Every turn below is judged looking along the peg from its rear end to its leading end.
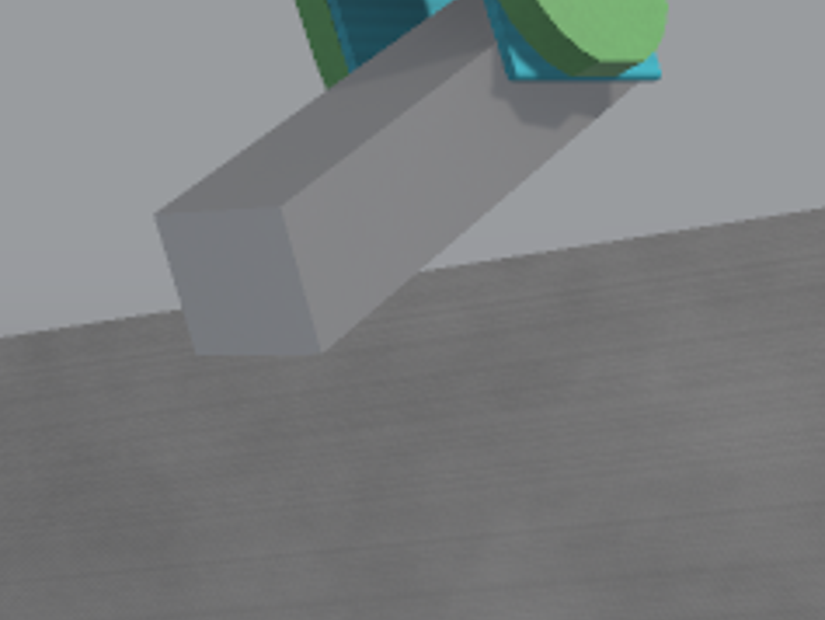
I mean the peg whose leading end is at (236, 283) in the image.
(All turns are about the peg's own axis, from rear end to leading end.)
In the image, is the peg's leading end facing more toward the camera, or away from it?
Toward
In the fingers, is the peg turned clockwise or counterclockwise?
Counterclockwise
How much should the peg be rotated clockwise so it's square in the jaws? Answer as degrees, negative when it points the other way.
20
